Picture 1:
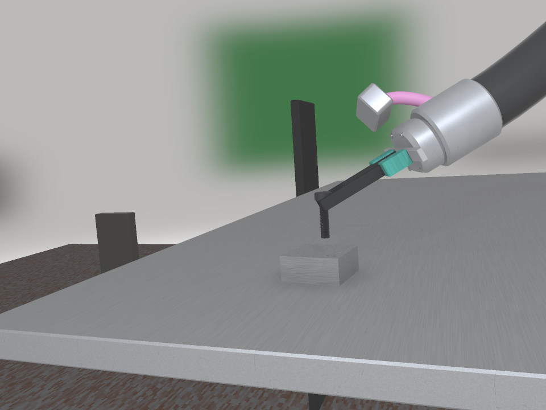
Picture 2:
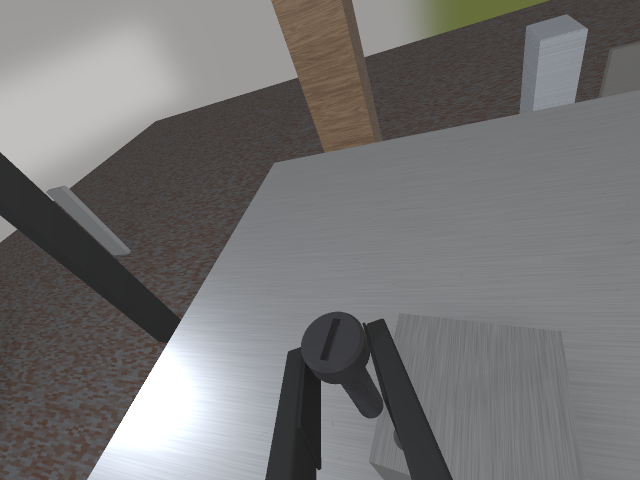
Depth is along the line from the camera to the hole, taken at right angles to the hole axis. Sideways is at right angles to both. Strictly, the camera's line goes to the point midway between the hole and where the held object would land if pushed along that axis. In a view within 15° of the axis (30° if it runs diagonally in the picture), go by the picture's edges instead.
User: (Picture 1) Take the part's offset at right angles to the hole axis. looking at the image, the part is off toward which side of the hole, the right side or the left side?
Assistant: the left side

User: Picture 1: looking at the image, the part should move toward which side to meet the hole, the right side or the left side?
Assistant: the right side

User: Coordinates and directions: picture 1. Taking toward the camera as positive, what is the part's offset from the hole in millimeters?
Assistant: 9 mm

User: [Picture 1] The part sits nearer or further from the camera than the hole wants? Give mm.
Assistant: Nearer, 9 mm.
